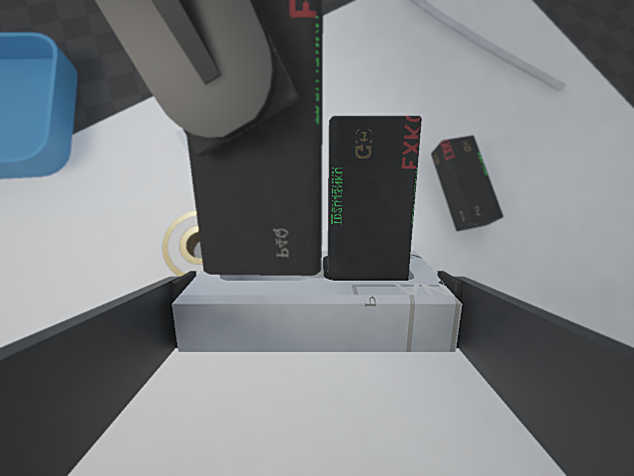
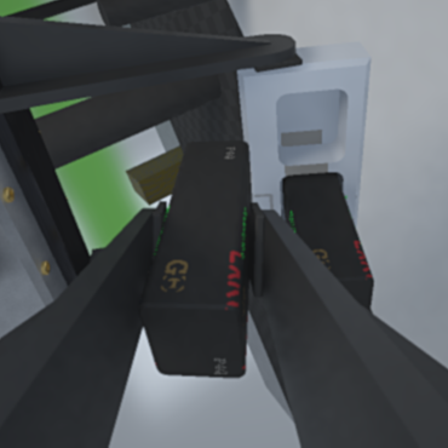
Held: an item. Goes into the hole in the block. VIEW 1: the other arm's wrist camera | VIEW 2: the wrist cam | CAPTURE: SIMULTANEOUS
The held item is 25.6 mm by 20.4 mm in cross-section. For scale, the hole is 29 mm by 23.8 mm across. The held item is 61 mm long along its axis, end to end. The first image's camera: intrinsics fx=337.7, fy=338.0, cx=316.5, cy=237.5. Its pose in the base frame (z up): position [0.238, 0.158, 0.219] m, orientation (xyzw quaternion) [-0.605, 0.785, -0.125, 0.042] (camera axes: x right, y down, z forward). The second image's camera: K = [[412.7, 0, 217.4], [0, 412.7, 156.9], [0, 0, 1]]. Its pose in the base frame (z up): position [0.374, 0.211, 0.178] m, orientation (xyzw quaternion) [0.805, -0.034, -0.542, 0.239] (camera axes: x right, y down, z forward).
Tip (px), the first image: (268, 257)
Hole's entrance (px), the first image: (268, 266)
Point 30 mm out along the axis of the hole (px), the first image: (264, 178)
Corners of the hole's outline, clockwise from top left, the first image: (234, 254), (311, 254), (310, 280), (216, 280)
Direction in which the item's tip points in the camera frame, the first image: [0.00, 0.94, 0.34]
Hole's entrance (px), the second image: (311, 129)
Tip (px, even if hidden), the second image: (220, 173)
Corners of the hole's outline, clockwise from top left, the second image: (275, 94), (349, 87), (344, 161), (278, 166)
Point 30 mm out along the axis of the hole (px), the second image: (327, 181)
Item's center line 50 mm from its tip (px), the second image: (201, 299)
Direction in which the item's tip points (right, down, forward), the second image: [0.09, -0.55, 0.83]
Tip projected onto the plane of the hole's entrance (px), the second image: (221, 149)
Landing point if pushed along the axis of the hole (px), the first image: (270, 313)
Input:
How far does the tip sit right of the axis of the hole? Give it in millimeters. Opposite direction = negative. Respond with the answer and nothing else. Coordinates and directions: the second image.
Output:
-32
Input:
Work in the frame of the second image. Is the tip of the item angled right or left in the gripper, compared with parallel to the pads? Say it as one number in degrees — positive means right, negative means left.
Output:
6
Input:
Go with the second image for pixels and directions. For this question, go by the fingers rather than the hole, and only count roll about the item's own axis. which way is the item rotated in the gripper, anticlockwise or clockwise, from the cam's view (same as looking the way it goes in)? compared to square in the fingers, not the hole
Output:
anticlockwise
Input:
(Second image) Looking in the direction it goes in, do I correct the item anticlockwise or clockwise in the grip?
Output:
clockwise
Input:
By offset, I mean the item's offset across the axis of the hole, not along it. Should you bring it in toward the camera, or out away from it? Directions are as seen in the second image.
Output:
In toward the camera
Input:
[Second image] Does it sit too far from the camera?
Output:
Yes.
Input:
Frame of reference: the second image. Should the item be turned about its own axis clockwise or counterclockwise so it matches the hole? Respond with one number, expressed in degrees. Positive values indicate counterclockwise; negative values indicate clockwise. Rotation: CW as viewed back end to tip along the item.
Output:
2
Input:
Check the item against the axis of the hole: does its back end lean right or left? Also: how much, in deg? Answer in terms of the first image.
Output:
Left, 1°
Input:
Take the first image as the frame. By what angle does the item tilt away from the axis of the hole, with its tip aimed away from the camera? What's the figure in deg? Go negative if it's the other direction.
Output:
3
